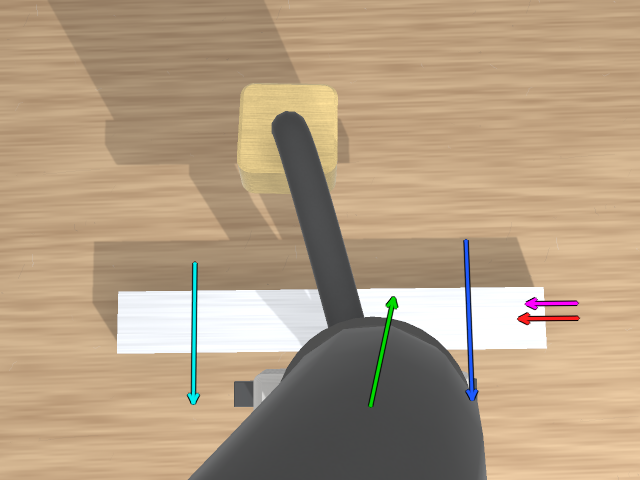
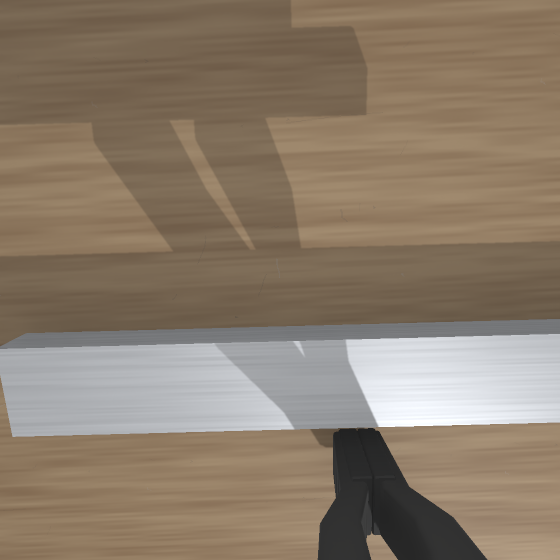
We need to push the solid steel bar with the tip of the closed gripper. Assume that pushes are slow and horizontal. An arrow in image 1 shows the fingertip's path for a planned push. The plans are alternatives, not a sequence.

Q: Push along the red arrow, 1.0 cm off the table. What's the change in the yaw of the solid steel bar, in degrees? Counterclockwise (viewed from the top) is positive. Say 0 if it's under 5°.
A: 0

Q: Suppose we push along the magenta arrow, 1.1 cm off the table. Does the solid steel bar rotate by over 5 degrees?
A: No.

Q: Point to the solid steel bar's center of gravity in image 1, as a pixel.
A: (331, 320)
